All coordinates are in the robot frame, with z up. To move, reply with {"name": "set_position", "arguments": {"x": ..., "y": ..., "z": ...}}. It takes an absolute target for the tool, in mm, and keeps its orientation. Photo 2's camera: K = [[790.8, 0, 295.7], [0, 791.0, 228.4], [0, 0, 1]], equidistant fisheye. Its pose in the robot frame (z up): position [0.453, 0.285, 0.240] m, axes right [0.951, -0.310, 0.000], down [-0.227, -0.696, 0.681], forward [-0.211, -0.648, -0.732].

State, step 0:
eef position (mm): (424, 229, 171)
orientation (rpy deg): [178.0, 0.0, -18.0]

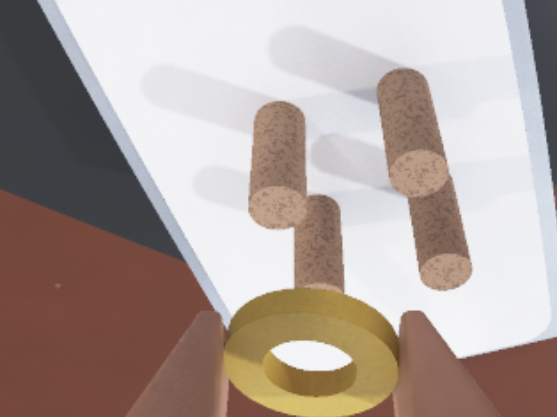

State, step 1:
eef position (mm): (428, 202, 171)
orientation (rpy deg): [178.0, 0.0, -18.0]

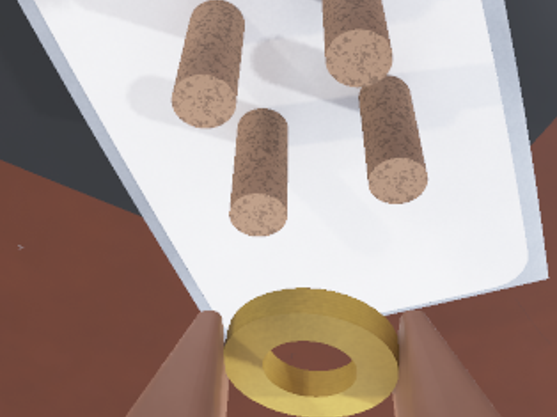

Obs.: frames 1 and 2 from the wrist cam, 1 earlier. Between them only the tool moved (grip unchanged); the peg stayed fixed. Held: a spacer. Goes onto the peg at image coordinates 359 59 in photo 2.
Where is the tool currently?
(428, 202, 171)
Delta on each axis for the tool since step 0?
(4, -27, 0)
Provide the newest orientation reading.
[178.0, 0.0, -18.0]
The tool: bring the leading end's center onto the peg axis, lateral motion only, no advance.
{"name": "set_position", "arguments": {"x": 442, "y": 218, "z": 171}}
